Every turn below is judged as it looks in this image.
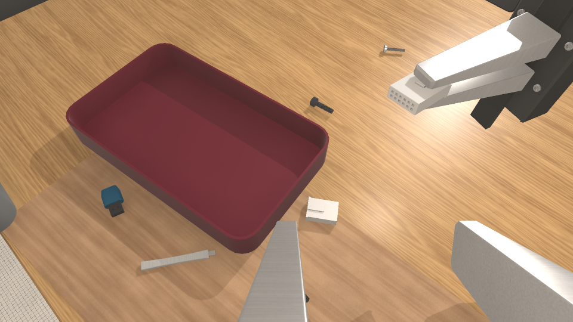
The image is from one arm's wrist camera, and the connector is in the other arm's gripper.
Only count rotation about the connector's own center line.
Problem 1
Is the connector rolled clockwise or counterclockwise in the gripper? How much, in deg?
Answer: 4.8° counterclockwise
